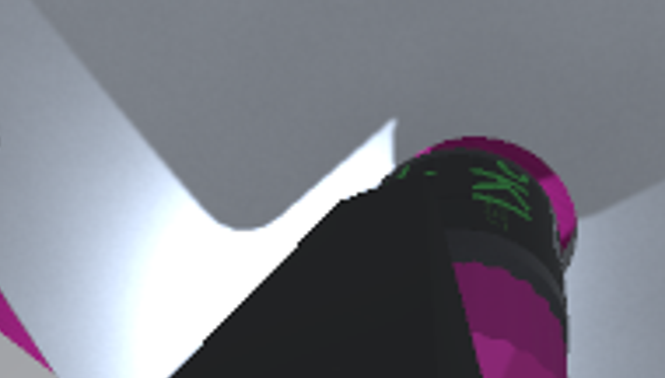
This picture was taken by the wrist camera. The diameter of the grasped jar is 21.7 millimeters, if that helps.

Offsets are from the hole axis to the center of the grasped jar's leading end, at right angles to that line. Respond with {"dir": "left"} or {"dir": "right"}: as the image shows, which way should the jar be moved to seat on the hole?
{"dir": "right"}
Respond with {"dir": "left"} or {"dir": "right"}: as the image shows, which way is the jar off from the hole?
{"dir": "left"}
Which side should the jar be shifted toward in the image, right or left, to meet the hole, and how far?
Right, 2.0 mm
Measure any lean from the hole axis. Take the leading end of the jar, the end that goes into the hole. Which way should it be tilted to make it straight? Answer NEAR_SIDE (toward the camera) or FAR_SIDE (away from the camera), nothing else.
FAR_SIDE
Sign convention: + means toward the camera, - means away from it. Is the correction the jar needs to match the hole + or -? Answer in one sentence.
The correction is -.
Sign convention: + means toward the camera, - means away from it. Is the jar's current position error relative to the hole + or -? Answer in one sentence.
The error is +.
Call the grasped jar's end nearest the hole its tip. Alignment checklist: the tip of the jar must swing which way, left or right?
right
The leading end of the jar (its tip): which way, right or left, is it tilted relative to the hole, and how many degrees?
Left, 4°
